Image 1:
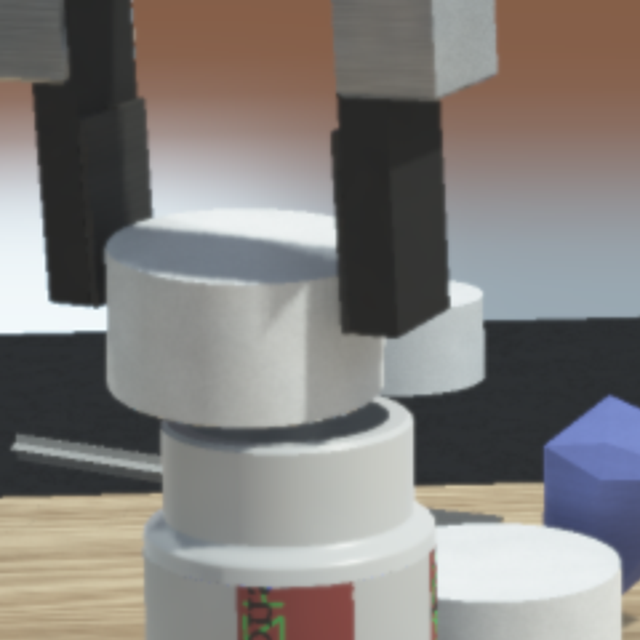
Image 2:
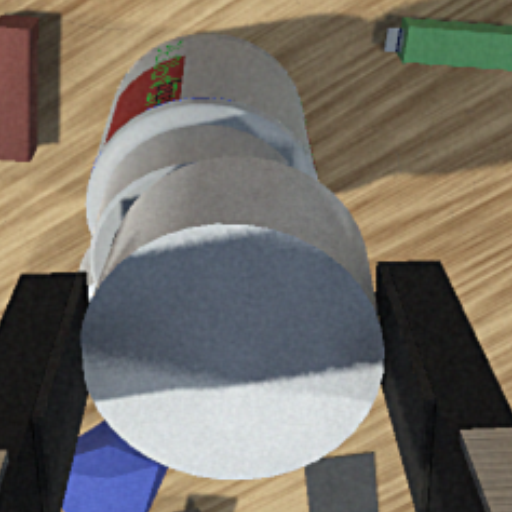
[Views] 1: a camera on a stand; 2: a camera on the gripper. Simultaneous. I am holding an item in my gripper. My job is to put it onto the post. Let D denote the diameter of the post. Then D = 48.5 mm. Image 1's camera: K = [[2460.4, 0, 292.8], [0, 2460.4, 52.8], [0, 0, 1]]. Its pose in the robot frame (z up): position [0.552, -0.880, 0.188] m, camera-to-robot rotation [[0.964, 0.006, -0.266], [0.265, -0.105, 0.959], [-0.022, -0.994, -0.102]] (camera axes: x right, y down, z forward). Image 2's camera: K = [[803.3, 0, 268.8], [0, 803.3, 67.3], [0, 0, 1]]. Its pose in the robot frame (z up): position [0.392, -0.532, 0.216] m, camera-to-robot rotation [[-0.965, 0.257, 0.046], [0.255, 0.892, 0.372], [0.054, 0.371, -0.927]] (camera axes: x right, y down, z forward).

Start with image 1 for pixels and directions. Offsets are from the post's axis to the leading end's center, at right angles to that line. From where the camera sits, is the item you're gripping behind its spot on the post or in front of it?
Behind
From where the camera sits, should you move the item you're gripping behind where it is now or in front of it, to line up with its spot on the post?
In front
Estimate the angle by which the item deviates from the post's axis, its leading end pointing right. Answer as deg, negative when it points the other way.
-2
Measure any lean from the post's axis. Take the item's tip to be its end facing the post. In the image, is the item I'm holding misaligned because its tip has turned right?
No
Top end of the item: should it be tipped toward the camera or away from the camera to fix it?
away
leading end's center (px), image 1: (245, 381)
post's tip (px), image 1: (286, 416)
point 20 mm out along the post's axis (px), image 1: (284, 314)
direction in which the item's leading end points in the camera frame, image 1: [-0.01, 0.98, 0.19]
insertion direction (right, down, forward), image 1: [0.02, 0.99, 0.10]
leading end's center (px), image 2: (239, 273)
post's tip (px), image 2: (202, 263)
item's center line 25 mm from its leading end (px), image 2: (232, 351)
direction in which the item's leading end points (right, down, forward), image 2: [0.02, -0.31, 0.95]
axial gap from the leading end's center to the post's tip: 6.5 mm
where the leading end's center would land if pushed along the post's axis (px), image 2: (239, 255)
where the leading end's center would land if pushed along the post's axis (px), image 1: (246, 414)
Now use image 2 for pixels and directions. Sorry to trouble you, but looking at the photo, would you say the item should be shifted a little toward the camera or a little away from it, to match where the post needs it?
away
